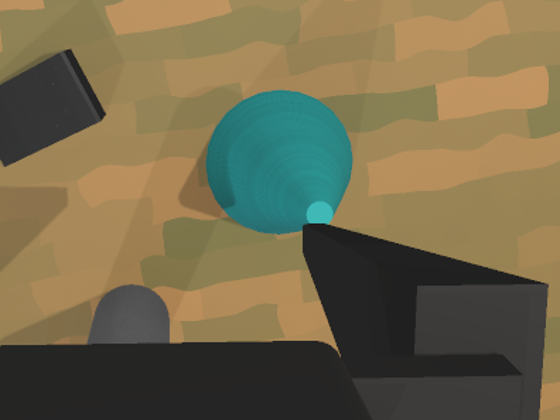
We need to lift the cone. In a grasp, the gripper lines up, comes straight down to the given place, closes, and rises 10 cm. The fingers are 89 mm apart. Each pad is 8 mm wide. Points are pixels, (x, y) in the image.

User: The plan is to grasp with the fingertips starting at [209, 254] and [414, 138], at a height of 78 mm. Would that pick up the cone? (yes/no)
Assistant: no
